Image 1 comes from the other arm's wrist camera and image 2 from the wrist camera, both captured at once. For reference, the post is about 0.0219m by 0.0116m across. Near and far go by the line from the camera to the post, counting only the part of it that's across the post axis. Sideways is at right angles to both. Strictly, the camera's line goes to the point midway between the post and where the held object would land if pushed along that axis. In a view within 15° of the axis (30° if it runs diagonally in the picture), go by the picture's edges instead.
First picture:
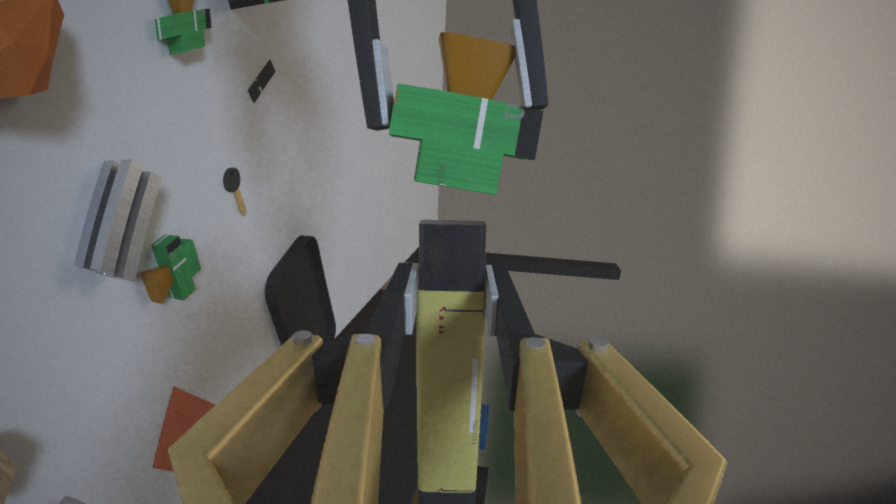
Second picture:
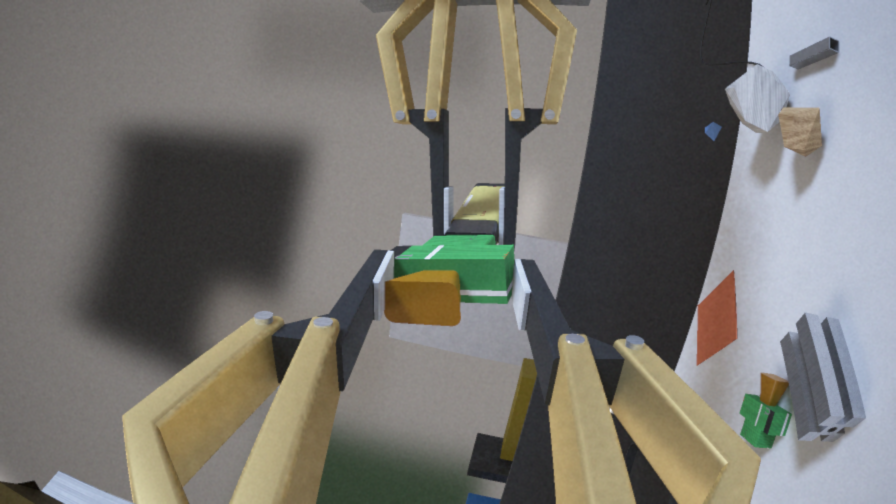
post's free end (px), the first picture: [452, 222]
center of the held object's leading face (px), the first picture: [453, 186]
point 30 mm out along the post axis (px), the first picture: [454, 131]
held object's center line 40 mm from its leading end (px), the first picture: [474, 68]
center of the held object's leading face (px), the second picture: [464, 254]
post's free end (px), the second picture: [468, 245]
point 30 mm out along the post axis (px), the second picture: [457, 270]
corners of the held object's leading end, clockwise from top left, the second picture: [432, 235], [494, 234], [498, 273], [436, 272]
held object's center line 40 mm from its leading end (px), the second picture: [429, 292]
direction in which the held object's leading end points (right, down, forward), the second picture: [0.32, -0.31, 0.89]
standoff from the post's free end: 11.8 mm
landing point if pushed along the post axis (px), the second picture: [468, 245]
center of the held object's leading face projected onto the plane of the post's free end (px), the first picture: [452, 222]
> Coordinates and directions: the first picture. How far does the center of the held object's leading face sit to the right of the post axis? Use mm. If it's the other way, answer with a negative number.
0.0
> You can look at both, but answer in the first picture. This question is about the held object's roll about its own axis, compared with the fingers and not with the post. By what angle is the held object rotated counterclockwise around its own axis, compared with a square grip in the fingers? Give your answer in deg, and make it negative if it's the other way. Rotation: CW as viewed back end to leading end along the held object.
+10
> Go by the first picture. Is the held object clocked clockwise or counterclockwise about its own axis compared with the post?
counterclockwise
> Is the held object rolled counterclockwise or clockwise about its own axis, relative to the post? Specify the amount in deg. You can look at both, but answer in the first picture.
counterclockwise, 5°
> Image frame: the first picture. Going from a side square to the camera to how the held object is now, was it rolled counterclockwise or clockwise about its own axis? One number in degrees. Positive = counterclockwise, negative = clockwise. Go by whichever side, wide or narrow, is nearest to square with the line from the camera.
+6
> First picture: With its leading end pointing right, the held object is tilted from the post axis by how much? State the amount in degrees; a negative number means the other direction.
-9
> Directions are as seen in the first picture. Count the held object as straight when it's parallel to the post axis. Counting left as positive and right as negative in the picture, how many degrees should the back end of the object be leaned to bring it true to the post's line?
9°
